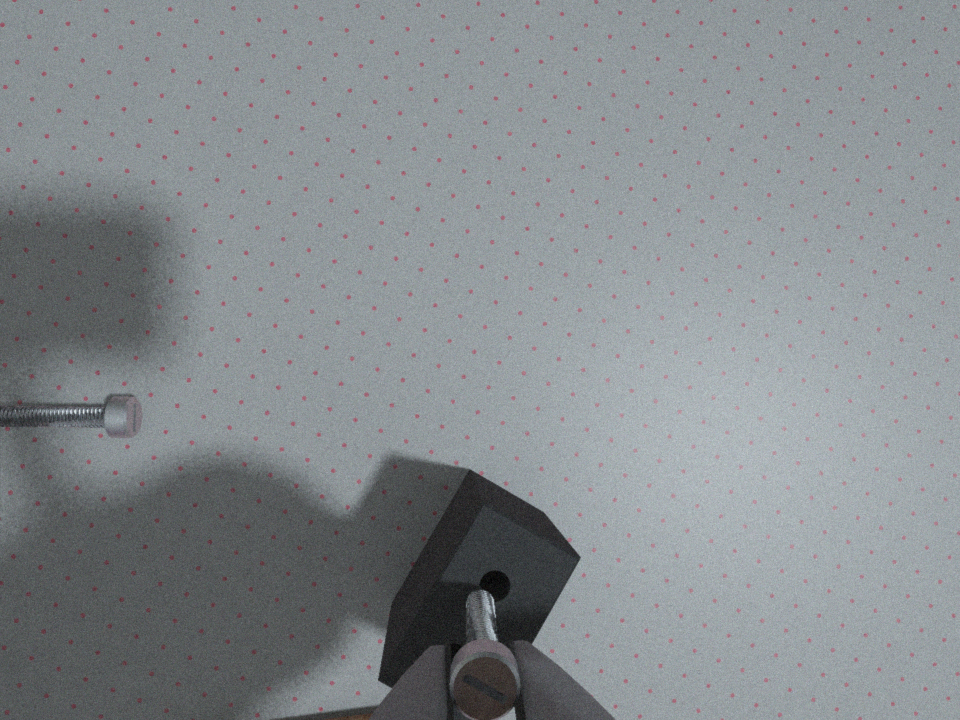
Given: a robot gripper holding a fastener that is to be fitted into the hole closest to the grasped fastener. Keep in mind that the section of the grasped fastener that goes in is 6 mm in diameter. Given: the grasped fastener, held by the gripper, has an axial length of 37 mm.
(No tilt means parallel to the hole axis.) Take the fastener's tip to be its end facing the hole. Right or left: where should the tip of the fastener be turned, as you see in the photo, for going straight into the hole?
left
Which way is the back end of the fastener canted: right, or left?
It's canted left.
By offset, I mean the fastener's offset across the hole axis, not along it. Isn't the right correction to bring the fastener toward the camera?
Yes
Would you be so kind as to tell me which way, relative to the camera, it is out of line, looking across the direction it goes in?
Away from the camera
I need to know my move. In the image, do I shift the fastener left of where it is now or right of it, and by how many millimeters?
Right of it, 4.0 mm
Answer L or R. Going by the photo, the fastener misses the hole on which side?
L
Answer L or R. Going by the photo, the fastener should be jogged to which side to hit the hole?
R
